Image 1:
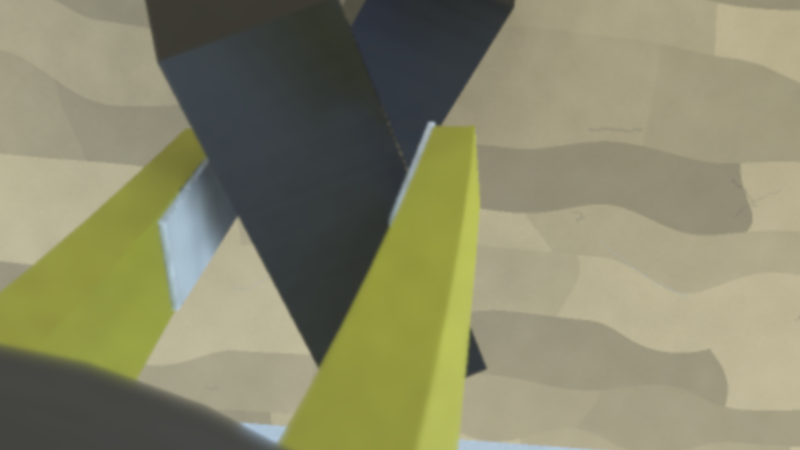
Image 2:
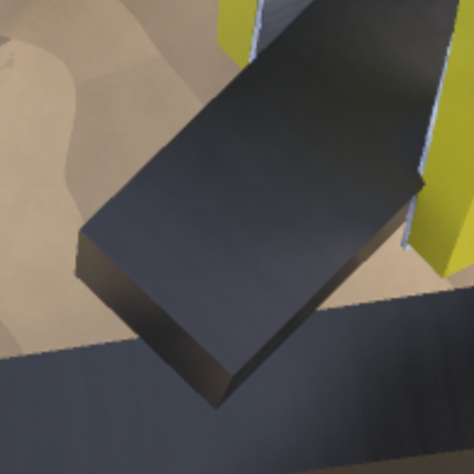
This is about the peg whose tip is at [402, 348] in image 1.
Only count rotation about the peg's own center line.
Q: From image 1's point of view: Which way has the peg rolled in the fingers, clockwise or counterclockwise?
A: Counterclockwise
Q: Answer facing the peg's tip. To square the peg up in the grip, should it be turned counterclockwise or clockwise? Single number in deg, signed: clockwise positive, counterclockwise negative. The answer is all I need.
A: -21
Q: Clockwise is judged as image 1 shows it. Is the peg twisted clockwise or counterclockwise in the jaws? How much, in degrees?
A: 21° counterclockwise
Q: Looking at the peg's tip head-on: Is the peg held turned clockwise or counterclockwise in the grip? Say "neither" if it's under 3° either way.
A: Clockwise
